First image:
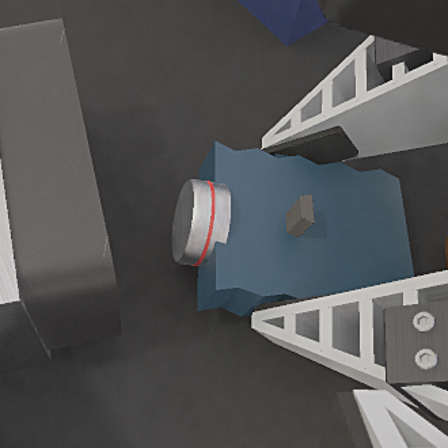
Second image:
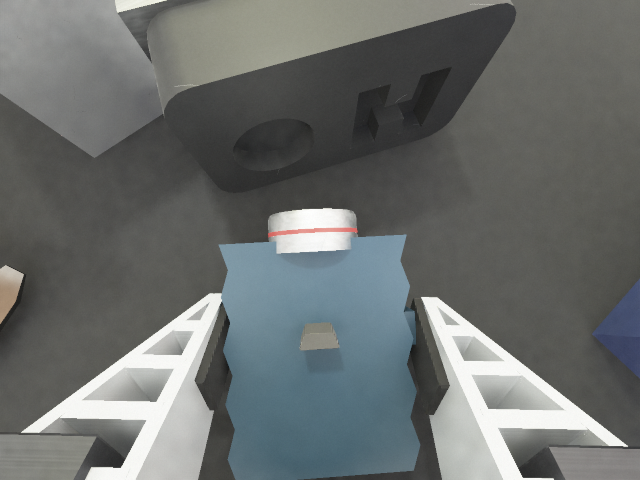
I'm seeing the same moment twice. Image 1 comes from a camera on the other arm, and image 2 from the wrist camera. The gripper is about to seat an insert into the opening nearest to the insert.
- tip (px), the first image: (182, 220)
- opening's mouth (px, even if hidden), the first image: (105, 247)
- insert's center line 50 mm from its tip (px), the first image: (343, 245)
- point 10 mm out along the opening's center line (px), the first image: (140, 240)
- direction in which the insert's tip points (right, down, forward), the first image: [-0.98, -0.13, -0.14]
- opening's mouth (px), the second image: (275, 147)
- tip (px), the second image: (311, 214)
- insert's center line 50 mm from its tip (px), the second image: (321, 395)
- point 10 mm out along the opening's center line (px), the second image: (284, 177)
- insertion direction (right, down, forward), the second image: [-0.31, -0.92, 0.24]
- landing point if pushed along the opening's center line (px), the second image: (288, 145)
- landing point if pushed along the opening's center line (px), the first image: (103, 235)

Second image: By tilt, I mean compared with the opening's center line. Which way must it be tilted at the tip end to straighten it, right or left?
left

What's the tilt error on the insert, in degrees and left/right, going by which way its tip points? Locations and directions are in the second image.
15° right

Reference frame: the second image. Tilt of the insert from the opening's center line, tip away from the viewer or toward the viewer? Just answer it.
toward

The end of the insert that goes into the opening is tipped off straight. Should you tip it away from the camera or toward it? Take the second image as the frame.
away

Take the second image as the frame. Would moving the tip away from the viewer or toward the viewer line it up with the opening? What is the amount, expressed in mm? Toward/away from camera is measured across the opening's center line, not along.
toward, 1.0 mm

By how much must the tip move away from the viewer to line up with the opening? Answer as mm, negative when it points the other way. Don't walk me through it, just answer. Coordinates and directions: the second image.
-1.0

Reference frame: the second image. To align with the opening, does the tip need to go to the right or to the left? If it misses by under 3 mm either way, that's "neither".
left

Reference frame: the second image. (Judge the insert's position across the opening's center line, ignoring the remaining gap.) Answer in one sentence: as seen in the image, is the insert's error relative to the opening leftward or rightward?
Its error is rightward.

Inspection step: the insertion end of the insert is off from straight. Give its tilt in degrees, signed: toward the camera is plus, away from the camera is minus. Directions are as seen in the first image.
5°
